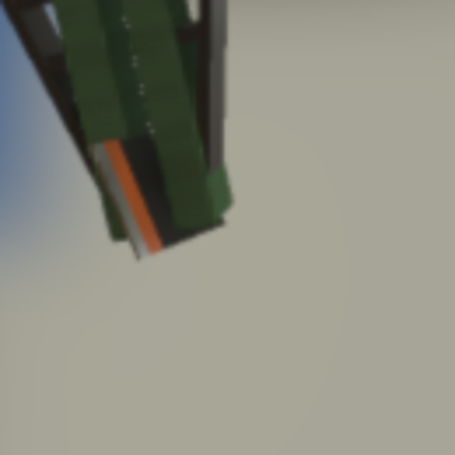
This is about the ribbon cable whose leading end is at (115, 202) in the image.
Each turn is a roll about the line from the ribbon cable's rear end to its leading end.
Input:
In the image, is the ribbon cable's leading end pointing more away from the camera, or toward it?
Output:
toward

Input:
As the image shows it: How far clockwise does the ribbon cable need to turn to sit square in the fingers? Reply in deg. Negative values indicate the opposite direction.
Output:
12

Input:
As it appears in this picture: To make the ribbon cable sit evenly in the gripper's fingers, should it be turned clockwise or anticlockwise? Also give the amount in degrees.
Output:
clockwise, 12°

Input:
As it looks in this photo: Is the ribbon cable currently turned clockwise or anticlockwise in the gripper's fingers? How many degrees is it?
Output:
anticlockwise, 12°

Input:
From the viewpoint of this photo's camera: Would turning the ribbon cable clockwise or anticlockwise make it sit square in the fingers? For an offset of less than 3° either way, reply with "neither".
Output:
clockwise
